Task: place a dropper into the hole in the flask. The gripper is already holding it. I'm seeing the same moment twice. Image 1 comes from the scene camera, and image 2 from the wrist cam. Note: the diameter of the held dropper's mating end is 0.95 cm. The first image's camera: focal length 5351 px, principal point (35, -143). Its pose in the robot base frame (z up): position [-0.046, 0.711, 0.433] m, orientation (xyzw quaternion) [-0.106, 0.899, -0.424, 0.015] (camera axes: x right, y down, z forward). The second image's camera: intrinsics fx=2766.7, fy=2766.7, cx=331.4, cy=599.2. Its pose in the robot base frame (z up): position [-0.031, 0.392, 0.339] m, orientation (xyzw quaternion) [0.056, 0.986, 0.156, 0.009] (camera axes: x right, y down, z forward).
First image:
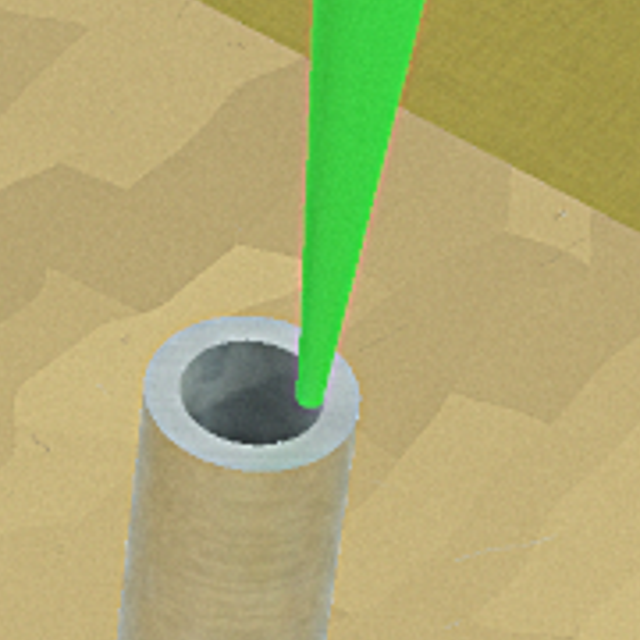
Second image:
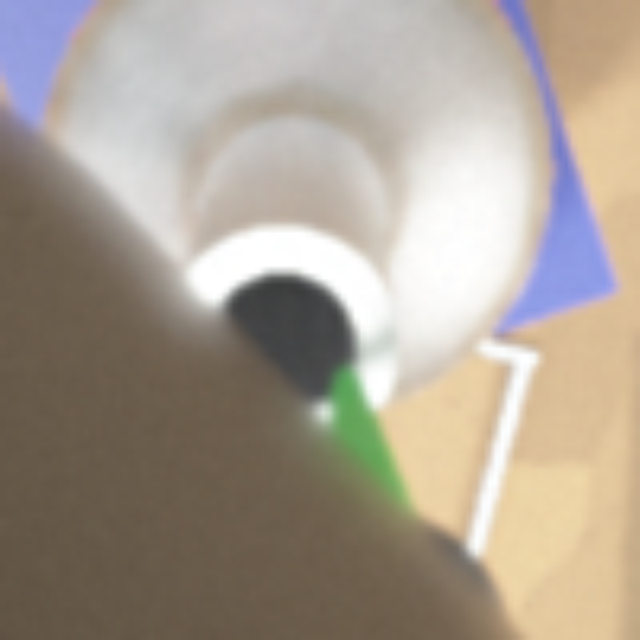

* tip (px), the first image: (310, 398)
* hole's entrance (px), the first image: (252, 392)
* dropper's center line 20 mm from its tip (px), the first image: (338, 200)
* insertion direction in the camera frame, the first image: [-0.06, 0.77, 0.64]
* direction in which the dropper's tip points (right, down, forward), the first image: [-0.07, 0.76, 0.65]
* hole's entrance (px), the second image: (281, 344)
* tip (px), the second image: (350, 381)
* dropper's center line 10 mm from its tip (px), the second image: (352, 418)
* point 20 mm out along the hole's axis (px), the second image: (276, 415)
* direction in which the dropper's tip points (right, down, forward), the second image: [-0.01, -0.32, 0.95]
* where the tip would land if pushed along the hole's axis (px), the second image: (349, 371)
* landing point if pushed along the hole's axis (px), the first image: (306, 426)

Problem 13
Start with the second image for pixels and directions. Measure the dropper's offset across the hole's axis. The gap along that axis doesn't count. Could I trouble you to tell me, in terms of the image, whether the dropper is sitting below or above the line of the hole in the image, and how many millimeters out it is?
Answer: Below, 1.9 mm

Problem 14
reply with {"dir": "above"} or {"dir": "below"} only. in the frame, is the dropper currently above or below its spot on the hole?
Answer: {"dir": "below"}
